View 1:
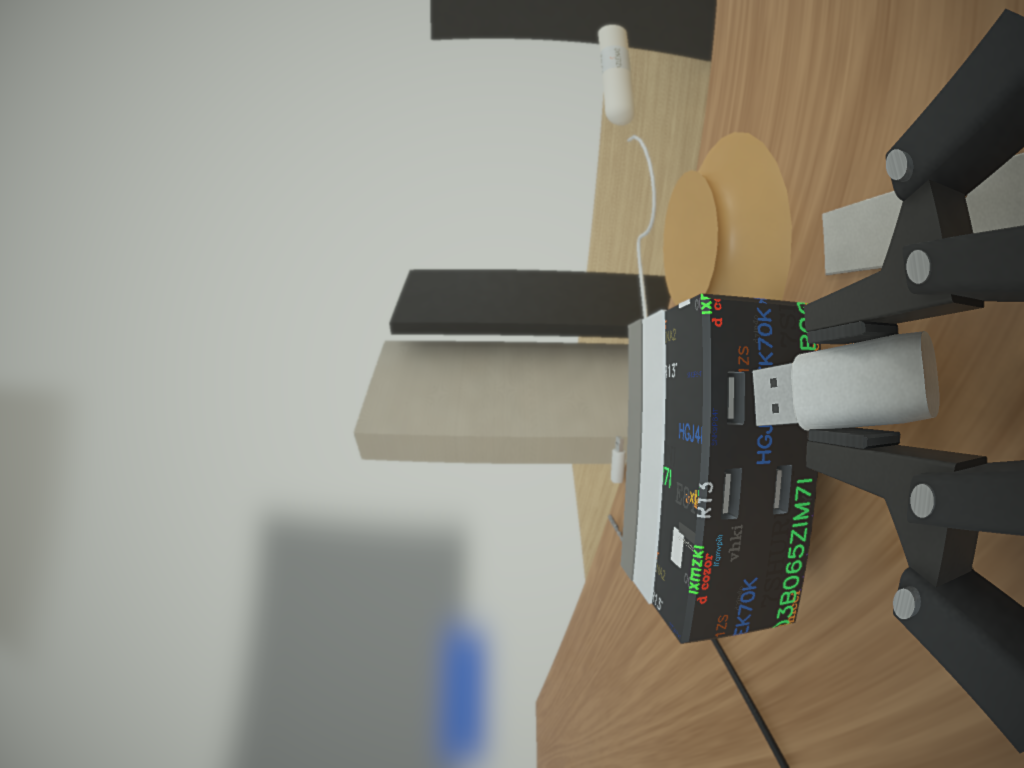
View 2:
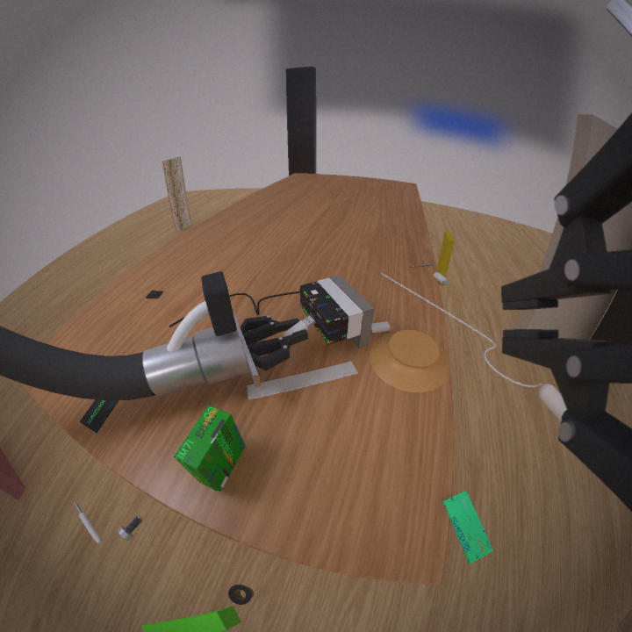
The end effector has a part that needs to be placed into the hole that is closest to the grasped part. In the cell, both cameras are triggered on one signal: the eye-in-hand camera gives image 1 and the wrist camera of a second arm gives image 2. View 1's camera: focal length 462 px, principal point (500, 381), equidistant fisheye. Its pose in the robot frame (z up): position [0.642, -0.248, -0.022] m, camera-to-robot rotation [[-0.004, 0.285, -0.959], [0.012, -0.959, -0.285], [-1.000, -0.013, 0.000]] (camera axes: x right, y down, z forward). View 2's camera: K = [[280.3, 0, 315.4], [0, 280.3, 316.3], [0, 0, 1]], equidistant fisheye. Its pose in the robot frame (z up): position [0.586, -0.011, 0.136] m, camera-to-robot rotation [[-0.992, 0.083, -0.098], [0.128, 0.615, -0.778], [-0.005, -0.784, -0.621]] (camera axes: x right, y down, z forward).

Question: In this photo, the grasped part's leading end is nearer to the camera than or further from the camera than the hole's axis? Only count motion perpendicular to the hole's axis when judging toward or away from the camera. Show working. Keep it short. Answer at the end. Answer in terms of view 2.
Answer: View 2: leading end at (312, 319), hole at (319, 316)
View 1: leading end at (760, 398), hole at (736, 398)
Let g be the gap along the axis, d the offset away from view 2's camera, and s the offset downward in view 2
s ≈ 1.1 mm
In view 2 it looks 8.5 mm out along the axis: 0.94 g + 0.34 d = 8.5
In view 1 it looks -0.2 mm across the axis (down is positive): 0.74 d - 0.68 s = -0.2
Solving: g = 8.8 mm, d = 0.7 mm
Answer: further

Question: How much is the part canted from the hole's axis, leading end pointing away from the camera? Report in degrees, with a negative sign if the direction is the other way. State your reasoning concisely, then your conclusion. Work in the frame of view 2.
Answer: If it were straight, the part would be seen about 71° from end-on
It's seen about 81° from end-on
Its back end leans 81 - 71 = 10° further from the camera, so its leading end points nearer to the camera
Answer: -10

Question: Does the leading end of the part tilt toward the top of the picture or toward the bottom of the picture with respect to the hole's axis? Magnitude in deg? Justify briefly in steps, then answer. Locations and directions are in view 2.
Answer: Leading end at (312, 319)
30 mm back along its center line: (292, 333)
If it were straight, that would be at (289, 325)
The difference has a component of 8.4 px toward the bottom of the picture
At about 0.84 px/mm, that's 8.4 / 0.84 = 10.0 mm
Its back end leans asin(10.0 / 30) = 19° that way, so its leading end points toward the top of the picture
Answer: 19° up

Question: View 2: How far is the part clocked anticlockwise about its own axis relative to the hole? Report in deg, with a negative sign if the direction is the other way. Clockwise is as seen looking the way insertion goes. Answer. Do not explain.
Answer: 1

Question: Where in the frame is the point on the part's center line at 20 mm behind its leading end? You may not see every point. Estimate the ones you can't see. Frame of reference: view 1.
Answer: (837, 387)

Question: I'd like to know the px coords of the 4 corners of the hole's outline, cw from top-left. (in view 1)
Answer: (727, 371), (744, 371), (744, 424), (726, 424)

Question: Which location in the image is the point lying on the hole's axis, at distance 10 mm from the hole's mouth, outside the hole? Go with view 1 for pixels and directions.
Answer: (757, 398)

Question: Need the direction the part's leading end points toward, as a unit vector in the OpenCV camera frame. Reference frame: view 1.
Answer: [-0.35, 0.12, 0.93]

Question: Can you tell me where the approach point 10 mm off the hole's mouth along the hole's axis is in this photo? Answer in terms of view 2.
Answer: (311, 318)

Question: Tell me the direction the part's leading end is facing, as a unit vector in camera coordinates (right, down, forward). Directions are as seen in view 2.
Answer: [0.80, -0.58, 0.16]

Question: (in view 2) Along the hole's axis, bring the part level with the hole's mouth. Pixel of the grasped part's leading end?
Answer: (319, 317)

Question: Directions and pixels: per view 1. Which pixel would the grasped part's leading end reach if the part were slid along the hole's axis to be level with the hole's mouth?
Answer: (741, 397)
